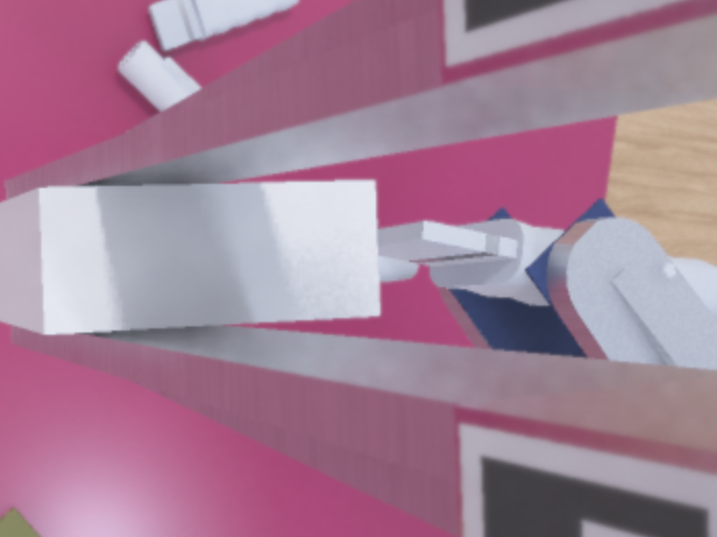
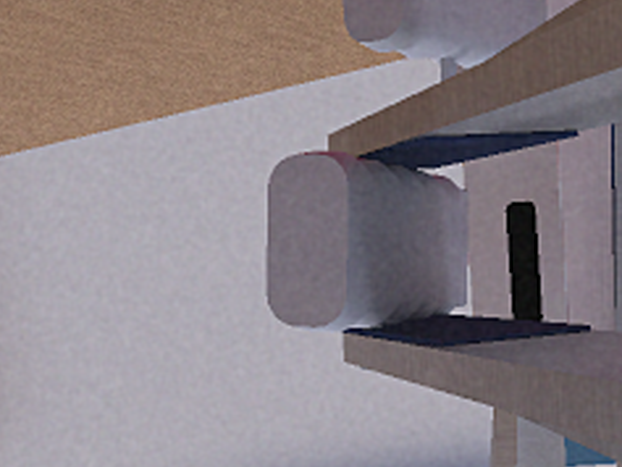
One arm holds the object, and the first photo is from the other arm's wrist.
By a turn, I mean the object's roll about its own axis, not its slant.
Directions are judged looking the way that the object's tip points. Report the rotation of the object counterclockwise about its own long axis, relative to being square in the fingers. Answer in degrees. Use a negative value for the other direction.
-4.3
